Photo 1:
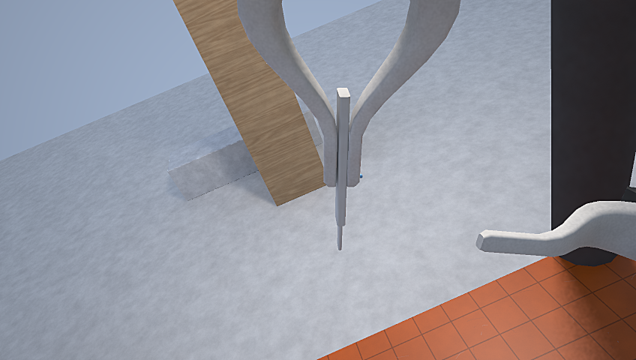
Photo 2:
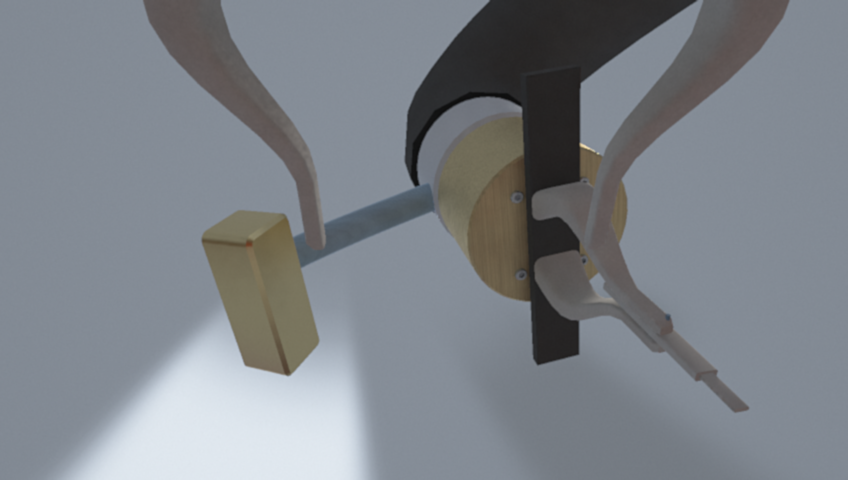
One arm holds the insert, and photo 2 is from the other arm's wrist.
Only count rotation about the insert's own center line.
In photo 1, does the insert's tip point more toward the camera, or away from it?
away
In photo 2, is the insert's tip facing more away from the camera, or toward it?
toward
